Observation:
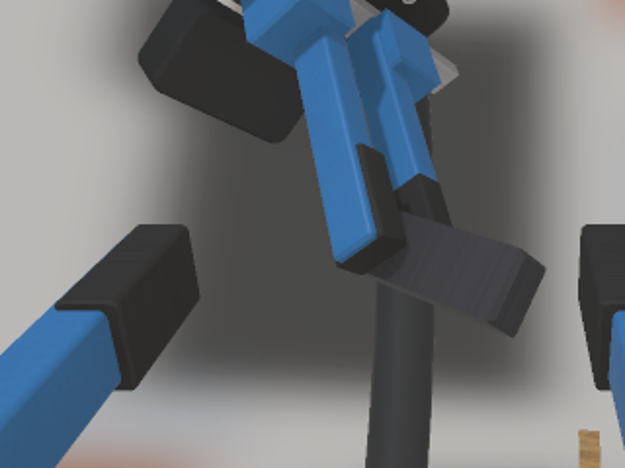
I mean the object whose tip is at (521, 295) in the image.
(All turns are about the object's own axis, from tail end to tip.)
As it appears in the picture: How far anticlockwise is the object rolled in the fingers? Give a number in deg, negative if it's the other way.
-8
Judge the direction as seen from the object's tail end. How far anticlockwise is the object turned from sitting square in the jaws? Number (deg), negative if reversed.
+8
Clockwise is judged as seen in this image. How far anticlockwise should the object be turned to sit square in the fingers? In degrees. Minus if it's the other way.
+8
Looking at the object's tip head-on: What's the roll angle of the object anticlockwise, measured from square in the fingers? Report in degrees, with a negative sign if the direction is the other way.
-8
